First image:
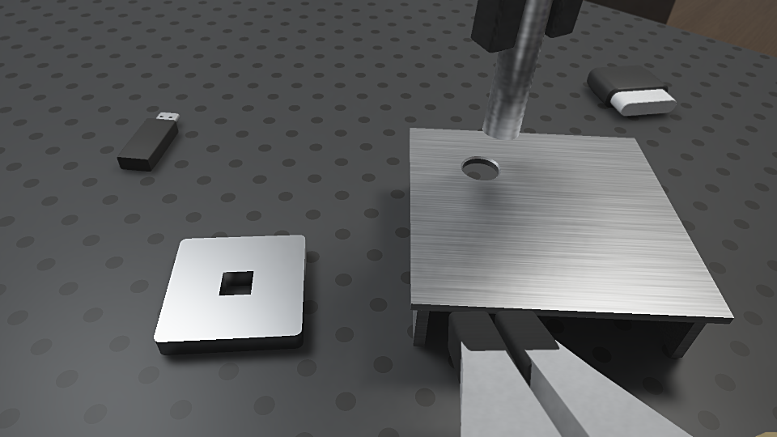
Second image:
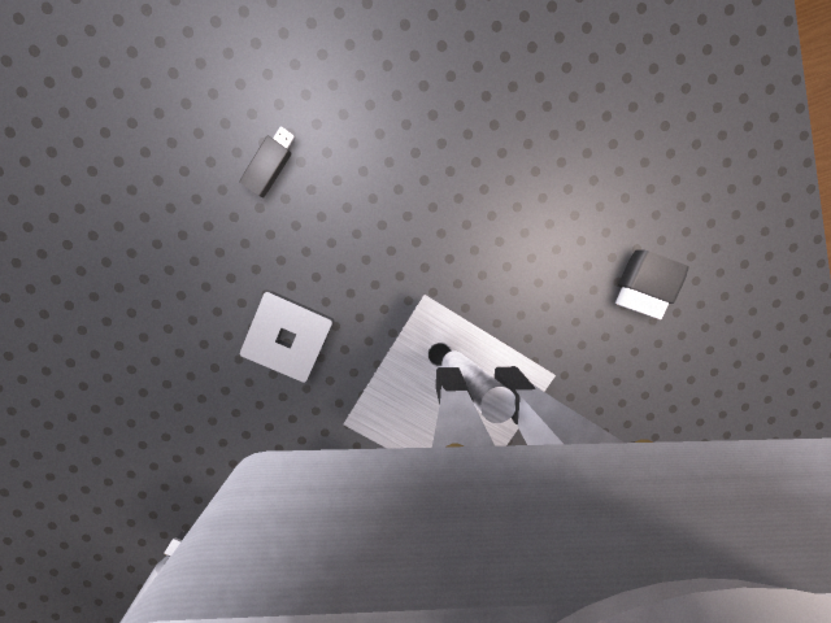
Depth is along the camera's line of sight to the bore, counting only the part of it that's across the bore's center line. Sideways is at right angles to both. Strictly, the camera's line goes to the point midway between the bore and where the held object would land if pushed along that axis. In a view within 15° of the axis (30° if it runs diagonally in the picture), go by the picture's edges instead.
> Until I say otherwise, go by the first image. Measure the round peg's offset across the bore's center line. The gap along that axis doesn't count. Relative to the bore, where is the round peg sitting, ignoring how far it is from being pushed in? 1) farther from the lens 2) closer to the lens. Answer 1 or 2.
1
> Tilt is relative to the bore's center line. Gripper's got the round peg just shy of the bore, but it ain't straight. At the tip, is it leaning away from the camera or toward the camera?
Toward
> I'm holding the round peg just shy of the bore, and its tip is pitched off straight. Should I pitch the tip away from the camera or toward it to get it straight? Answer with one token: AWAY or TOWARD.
AWAY
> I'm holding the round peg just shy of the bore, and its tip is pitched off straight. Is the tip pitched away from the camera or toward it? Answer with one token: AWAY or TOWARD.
TOWARD
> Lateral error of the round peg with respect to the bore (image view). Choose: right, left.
Right
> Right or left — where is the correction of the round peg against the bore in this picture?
Left
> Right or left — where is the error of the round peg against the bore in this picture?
Right
